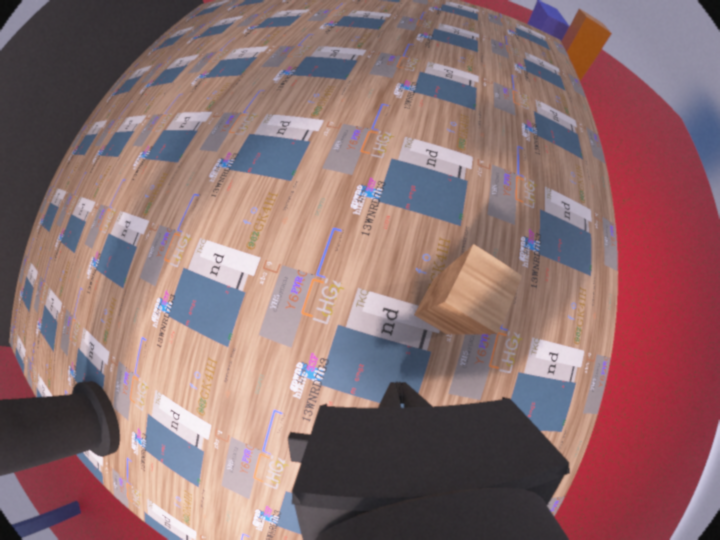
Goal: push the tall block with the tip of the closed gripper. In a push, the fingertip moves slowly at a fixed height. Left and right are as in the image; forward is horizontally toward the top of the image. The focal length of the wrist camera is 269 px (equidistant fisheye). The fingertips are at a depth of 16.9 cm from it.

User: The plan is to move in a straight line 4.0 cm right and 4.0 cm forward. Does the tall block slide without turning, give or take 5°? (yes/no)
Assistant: no

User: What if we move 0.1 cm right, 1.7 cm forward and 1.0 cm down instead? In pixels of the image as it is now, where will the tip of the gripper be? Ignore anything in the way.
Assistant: (397, 359)

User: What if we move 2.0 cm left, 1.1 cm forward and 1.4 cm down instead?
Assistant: (367, 368)

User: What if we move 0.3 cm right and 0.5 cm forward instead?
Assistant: (402, 378)
